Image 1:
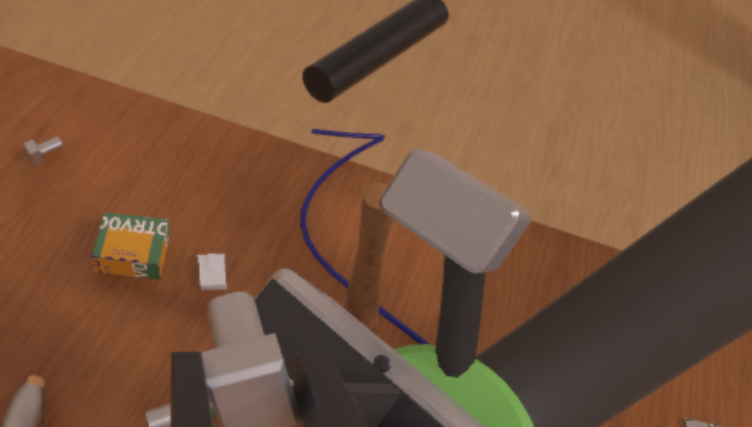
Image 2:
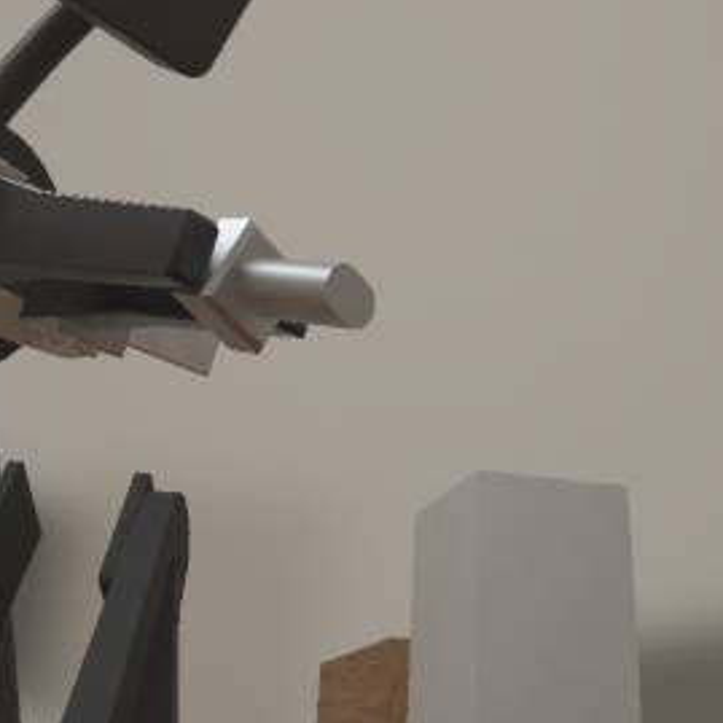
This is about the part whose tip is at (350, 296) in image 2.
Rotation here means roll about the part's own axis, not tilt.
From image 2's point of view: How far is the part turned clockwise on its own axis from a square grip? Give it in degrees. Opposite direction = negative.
18
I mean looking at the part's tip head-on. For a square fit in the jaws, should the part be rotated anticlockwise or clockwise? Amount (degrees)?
anticlockwise, 18°
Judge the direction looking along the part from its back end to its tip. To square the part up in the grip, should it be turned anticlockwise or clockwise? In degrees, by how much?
clockwise, 18°
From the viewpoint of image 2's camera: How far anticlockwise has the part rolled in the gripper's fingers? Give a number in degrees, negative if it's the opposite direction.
-18
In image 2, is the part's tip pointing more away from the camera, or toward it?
toward
